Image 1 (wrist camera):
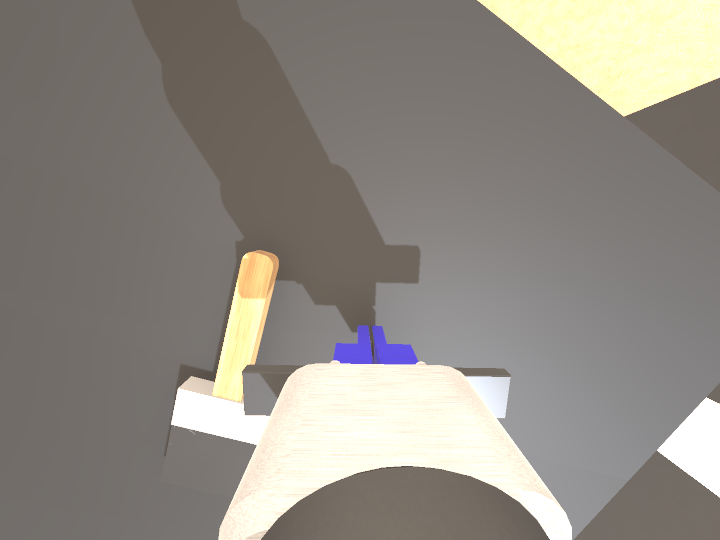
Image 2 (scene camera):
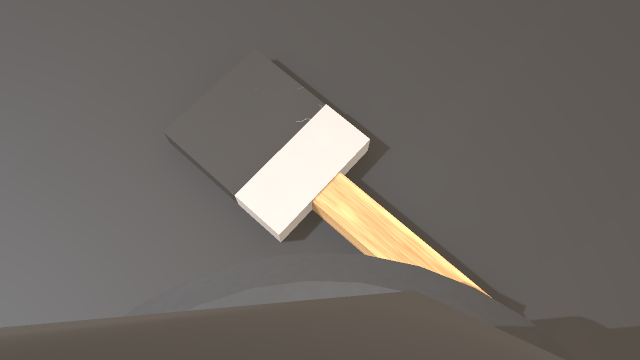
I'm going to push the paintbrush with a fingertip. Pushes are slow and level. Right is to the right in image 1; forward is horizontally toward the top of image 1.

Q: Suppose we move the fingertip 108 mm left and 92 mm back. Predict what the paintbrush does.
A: It slides, and turns clockwise by about 40° (seen from above).
